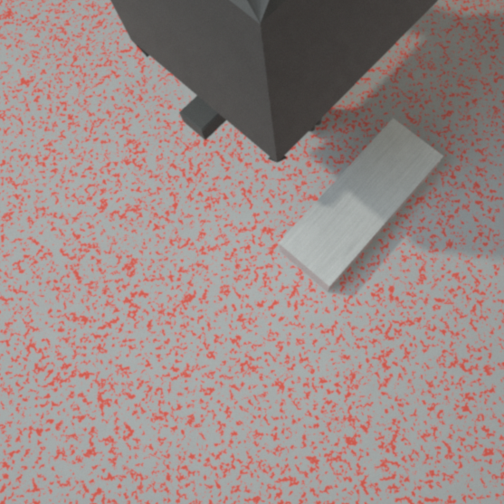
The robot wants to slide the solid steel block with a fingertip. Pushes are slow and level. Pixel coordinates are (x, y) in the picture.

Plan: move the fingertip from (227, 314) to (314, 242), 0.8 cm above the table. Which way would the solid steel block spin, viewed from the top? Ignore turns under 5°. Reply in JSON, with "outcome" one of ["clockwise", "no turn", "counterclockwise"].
{"outcome": "no turn"}
